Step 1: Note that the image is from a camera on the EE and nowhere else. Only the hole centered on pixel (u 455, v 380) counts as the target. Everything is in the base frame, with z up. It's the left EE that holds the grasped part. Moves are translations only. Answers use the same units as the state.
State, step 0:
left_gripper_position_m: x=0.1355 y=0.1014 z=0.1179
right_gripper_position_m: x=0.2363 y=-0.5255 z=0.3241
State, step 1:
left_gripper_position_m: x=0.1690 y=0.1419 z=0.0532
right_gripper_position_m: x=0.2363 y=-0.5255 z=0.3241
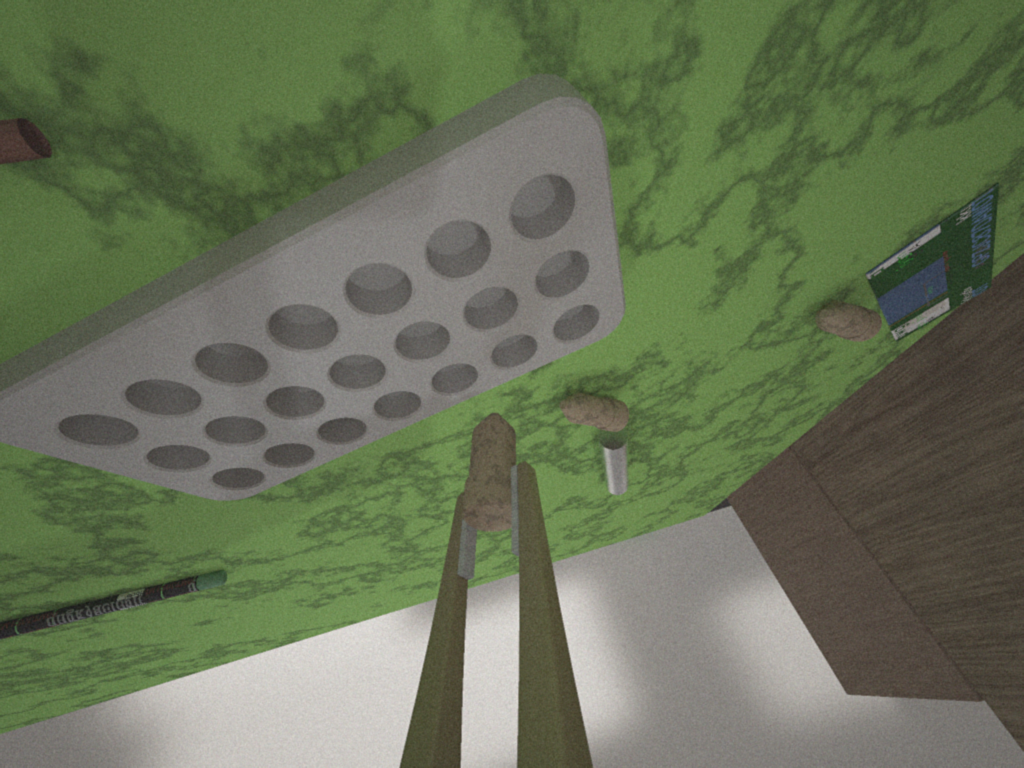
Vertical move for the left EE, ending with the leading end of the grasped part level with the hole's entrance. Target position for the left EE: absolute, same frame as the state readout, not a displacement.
x=0.1690 y=0.1419 z=0.0407
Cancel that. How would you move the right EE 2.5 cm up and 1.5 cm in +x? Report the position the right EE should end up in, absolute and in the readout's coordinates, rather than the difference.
x=0.2513 y=-0.5255 z=0.3491
